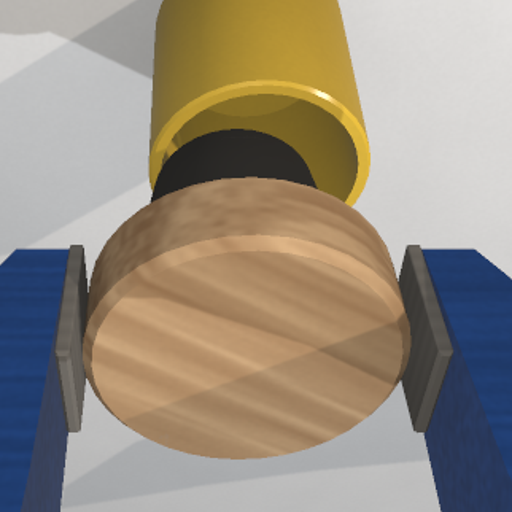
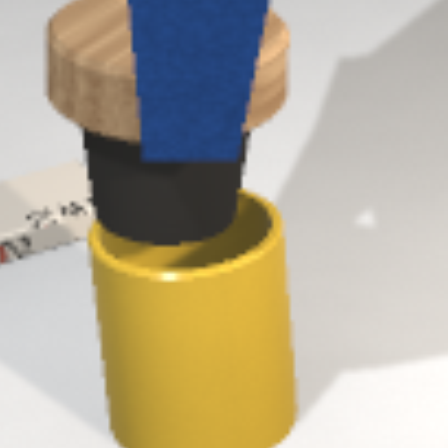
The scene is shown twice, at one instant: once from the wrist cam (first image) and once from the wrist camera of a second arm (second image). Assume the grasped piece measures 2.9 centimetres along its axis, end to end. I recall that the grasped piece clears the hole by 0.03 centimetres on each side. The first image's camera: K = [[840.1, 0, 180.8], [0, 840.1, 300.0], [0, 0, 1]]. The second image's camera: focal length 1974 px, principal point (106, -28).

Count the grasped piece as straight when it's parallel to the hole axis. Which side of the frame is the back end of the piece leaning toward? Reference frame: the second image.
Right
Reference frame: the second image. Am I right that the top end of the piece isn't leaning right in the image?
No
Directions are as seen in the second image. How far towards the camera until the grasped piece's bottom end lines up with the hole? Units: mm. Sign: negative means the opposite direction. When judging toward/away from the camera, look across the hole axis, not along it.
3.1
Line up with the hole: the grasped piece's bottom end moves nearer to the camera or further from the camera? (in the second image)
Nearer
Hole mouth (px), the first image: (258, 175)
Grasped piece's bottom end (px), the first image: (233, 197)
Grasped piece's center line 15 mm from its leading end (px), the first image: (239, 277)
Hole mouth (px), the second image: (184, 226)
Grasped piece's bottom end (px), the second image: (164, 210)
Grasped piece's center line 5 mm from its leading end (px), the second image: (165, 179)
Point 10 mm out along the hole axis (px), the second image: (178, 163)
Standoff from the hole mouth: 1.2 mm
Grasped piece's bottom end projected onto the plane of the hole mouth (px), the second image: (165, 218)
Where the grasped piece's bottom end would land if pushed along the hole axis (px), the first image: (233, 191)
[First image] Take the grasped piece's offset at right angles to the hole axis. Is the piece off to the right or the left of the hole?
It's off to the left.
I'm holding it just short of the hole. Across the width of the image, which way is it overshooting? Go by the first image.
To the left.
